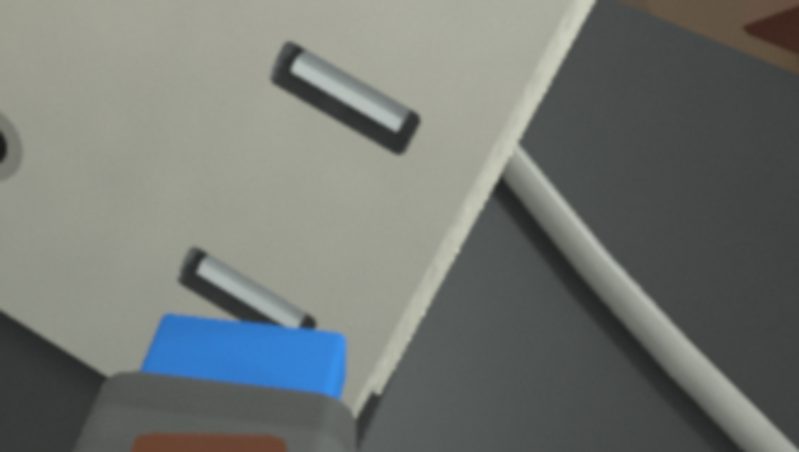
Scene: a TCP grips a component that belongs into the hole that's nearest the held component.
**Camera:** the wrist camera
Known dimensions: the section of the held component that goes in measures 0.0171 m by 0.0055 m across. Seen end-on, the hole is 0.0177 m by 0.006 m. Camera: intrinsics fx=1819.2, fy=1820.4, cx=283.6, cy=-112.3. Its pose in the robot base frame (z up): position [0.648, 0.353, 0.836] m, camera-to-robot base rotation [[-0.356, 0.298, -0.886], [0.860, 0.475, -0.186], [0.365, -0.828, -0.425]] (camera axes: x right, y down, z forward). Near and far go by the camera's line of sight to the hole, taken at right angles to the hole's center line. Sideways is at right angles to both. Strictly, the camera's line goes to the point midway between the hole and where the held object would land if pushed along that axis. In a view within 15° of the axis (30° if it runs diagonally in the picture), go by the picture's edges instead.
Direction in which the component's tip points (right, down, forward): [0.18, -0.37, 0.91]
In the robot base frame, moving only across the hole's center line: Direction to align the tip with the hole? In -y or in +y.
-y
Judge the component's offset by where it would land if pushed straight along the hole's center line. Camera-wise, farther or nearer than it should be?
Farther
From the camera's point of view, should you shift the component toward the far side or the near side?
The near side
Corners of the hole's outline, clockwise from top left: (285, 37), (424, 116), (402, 158), (266, 80)
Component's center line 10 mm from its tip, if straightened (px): (210, 407)
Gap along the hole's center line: 42 mm
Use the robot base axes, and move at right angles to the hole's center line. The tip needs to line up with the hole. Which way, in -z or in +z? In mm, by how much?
3 mm +z
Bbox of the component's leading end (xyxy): [161, 310, 347, 382]
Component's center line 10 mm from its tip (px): (230, 416)
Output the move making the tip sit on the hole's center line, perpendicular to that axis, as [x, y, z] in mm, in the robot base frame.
[0.0, -7.5, 2.6]
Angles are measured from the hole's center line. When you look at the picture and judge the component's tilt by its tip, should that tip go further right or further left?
The tip should go further right.
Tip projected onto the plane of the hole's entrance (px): (393, 150)
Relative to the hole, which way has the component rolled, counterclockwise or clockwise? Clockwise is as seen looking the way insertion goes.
Counterclockwise
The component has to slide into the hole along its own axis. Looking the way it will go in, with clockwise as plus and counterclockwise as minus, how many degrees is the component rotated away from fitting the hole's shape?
-22°
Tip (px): (253, 346)
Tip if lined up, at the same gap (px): (193, 282)
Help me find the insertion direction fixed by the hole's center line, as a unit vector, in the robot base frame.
[-1.00, 0.00, 0.00]
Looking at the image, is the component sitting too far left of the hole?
No
